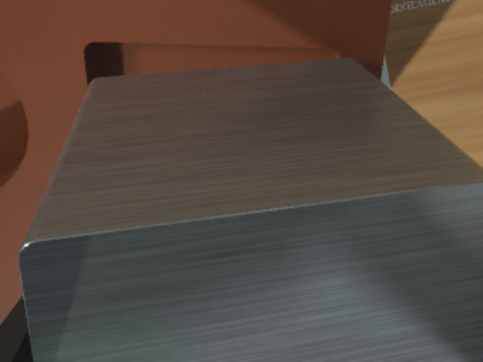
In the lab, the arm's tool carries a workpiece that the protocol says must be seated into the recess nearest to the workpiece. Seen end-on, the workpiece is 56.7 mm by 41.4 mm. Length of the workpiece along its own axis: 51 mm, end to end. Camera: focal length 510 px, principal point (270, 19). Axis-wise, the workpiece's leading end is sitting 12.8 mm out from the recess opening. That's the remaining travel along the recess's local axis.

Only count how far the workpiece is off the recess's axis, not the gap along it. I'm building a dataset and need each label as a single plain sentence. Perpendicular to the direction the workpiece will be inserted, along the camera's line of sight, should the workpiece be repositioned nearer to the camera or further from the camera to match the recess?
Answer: It should be repositioned further from the camera.

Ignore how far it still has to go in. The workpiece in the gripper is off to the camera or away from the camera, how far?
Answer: To the camera, 1.5 mm.

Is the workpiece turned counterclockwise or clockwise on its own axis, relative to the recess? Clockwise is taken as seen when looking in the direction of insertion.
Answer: Counterclockwise

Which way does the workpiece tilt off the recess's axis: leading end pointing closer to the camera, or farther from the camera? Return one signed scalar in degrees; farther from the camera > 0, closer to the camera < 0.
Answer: +11

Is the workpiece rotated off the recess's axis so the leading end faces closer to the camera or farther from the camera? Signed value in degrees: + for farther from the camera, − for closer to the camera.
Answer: +11

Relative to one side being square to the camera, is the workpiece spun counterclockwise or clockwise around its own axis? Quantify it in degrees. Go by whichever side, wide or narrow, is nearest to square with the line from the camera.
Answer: 11 degrees clockwise

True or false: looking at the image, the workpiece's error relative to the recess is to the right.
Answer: True

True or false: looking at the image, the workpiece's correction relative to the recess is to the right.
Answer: False

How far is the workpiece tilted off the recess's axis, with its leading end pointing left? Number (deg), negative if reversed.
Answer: +10

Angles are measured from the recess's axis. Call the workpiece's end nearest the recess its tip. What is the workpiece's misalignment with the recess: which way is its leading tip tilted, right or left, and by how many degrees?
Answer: Left, 10 degrees
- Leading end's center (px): (233, 157)
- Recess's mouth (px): (213, 125)
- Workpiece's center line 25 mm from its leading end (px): (251, 227)
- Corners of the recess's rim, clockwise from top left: (82, 41), (342, 49), (327, 198), (100, 192)
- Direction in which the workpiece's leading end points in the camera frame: [-0.19, -0.23, 0.95]
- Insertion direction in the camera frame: [0.00, -0.39, 0.92]
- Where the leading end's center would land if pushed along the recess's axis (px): (236, 123)
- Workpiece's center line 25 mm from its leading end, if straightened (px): (223, 249)
